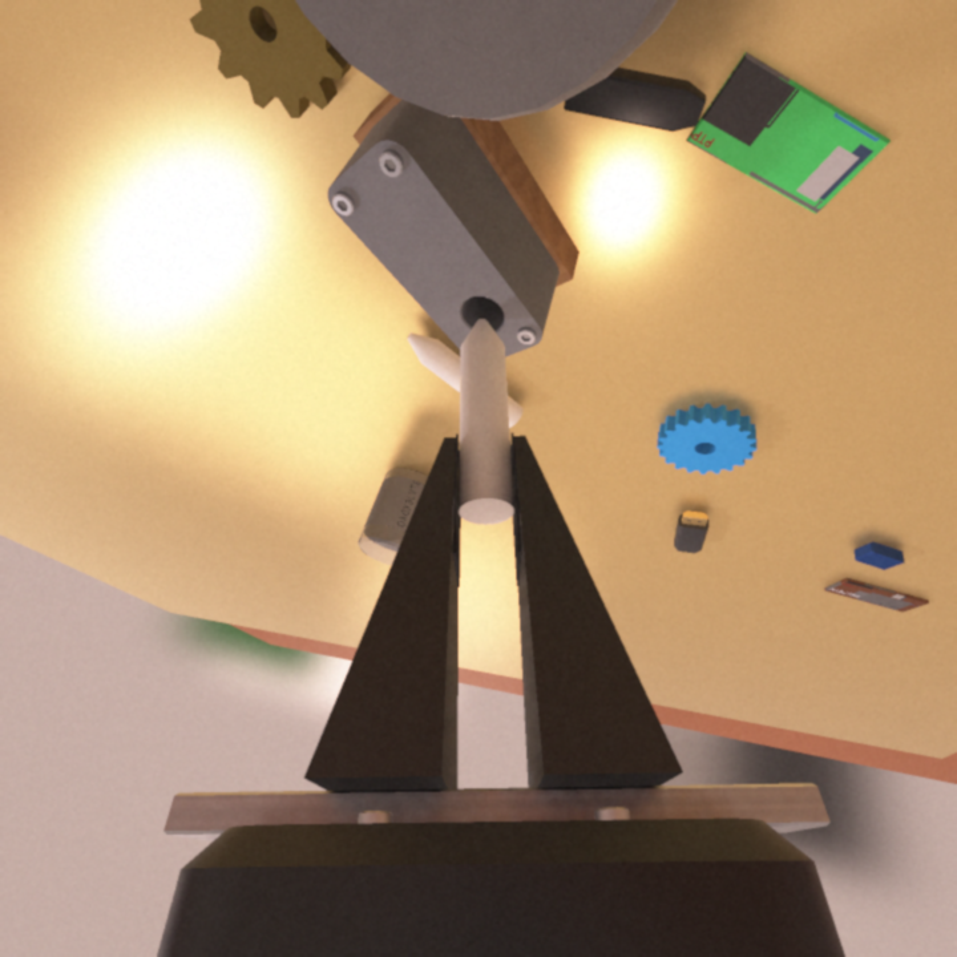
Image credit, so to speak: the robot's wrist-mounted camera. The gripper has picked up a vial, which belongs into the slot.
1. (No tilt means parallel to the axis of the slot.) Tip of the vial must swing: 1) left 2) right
2

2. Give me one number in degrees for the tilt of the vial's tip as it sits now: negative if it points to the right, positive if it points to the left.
+14.3°

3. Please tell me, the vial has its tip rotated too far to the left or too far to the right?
Too far to the left.

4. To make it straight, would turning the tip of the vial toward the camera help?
Yes

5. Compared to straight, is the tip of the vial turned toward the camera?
No

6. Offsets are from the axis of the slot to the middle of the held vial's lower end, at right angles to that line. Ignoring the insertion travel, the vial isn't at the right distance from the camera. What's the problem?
It's too far from the camera.

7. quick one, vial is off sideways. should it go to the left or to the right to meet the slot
to the left

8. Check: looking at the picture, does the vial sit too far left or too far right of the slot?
Too far right

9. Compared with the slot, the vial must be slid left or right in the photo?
Left
